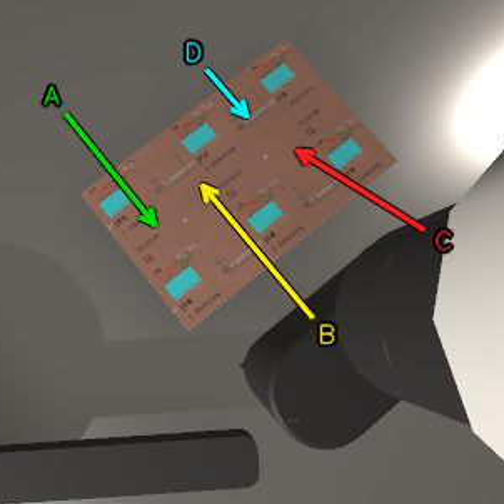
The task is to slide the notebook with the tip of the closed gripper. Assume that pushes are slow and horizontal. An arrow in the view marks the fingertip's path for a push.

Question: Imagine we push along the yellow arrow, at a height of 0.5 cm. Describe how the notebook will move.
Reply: It slides, and turns clockwise by about 15° (seen from above).
